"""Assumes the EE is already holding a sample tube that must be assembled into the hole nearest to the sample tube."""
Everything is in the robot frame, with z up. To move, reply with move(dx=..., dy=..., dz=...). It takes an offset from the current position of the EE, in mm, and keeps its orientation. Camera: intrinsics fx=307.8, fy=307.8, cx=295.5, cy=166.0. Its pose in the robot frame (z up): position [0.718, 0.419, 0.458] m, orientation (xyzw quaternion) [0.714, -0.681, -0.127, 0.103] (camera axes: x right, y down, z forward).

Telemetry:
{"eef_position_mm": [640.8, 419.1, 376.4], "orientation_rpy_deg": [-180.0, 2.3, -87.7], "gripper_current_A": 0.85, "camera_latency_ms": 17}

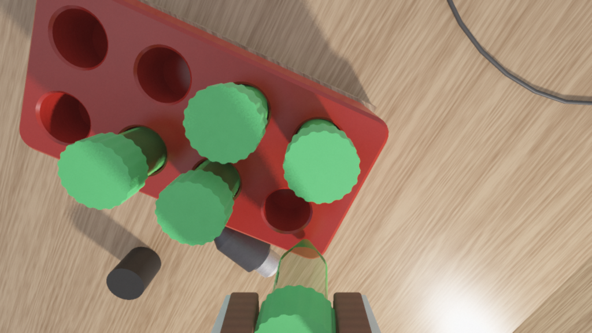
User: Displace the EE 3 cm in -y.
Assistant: move(dx=0.0, dy=-30.0, dz=0.0)
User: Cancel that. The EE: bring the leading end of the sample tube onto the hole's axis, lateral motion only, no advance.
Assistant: move(dx=14.5, dy=9.0, dz=0.0)
